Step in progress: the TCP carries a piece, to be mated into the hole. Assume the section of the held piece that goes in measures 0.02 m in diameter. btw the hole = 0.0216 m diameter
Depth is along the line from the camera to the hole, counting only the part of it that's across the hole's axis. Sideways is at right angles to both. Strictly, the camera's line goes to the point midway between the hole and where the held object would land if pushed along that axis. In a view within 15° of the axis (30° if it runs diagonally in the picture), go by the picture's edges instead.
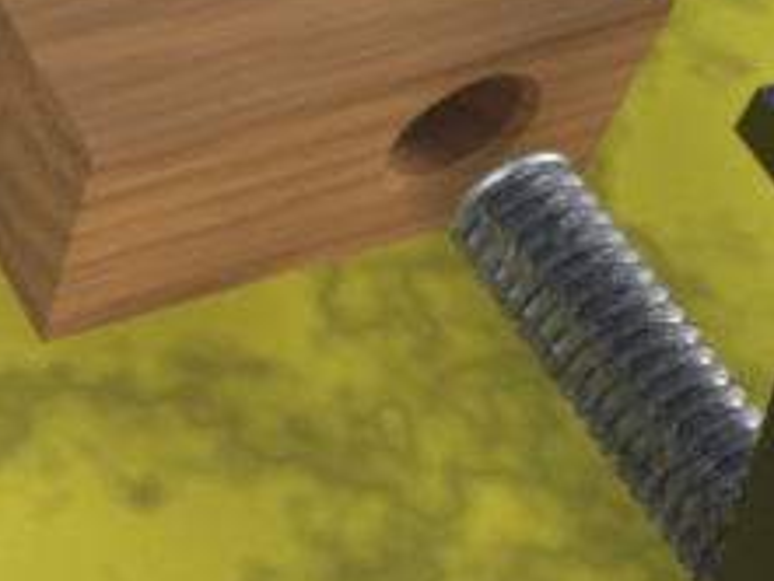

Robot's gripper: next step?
It's lined up and straight, so slide it straight in.
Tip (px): [506, 194]
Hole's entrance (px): [461, 135]
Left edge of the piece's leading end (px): [451, 230]
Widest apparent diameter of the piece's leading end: 132 px
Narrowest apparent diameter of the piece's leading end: 56 px
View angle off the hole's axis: 62 degrees
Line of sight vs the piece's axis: 64 degrees
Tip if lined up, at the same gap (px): [505, 196]
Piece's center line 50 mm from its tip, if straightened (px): [708, 472]
